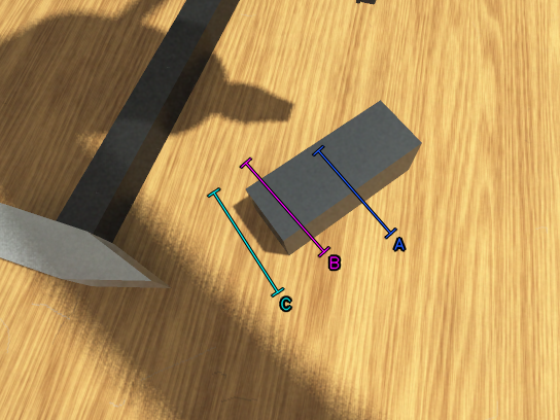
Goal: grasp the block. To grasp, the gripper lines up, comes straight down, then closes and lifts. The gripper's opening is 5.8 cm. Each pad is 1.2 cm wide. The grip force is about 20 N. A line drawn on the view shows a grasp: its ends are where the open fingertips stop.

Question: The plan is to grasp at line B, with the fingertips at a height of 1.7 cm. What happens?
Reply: It's held firmly, and lifts cleanly.
